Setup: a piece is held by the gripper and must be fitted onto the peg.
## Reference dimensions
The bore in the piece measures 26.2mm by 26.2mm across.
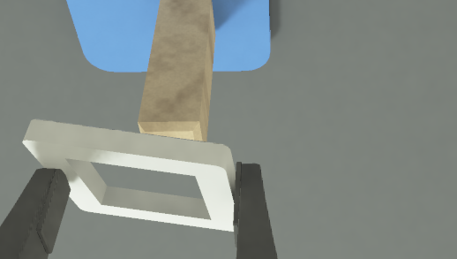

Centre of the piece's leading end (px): (149, 171)
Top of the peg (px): (172, 146)
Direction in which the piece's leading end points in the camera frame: [0.12, -0.87, 0.48]
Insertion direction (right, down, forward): [-0.07, -0.74, 0.67]
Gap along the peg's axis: 22.6 mm
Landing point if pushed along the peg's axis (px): (161, 96)
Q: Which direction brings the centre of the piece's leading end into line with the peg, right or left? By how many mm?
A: Right, 4.3 mm
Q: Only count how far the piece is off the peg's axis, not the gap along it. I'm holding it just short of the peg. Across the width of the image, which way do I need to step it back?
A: To the right.
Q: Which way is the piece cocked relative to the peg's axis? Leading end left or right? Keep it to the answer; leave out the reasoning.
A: Right
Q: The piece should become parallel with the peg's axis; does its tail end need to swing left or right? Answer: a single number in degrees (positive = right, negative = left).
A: 7
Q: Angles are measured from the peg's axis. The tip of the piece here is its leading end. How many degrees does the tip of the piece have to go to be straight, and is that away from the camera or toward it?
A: 15°, away from the camera
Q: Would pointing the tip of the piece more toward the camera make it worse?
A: Yes
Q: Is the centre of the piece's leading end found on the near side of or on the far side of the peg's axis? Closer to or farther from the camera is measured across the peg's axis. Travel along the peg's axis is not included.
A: Near side
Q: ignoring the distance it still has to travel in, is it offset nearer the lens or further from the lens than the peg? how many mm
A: nearer the lens, 18.6 mm
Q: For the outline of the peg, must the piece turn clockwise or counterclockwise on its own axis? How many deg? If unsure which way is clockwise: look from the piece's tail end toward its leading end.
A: 0°
